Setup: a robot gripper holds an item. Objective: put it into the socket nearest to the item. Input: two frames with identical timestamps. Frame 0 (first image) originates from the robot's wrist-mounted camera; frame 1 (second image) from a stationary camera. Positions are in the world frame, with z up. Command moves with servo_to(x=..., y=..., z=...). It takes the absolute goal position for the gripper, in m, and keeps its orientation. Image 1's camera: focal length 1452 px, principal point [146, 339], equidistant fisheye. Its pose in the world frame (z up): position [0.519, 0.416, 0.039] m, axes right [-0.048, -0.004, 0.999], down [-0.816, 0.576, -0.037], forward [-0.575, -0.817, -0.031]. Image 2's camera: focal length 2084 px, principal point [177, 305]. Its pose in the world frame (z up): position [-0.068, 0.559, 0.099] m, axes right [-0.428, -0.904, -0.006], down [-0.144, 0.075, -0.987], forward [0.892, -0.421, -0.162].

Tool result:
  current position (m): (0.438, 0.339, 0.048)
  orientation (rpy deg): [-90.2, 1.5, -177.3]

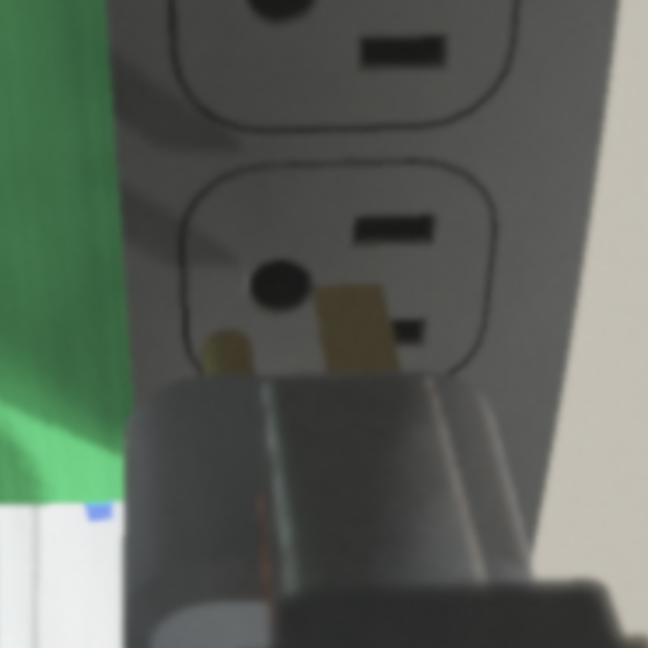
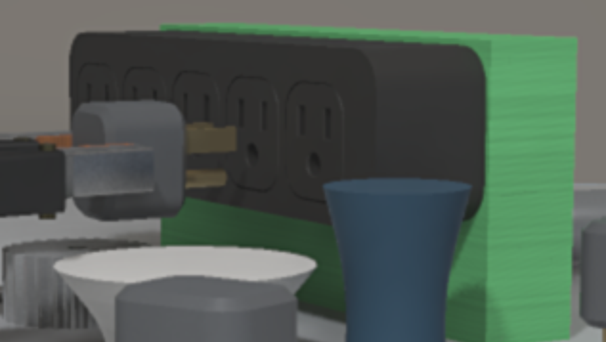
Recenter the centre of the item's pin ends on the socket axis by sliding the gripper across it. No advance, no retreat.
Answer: servo_to(x=0.438, y=0.339, z=0.054)
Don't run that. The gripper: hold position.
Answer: servo_to(x=0.438, y=0.339, z=0.048)
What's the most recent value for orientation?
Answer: [-90.2, 1.5, -177.3]
